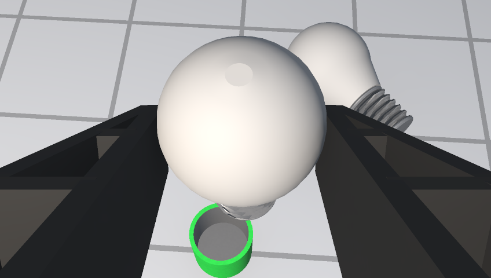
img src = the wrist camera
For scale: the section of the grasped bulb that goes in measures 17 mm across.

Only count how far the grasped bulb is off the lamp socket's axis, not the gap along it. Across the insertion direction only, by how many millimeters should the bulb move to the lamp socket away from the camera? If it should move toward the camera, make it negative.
-1 mm

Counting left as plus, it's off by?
-8 mm

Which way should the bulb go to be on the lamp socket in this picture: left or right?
left

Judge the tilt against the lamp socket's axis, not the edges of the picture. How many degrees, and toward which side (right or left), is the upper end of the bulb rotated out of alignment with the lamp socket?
1.7° to the left
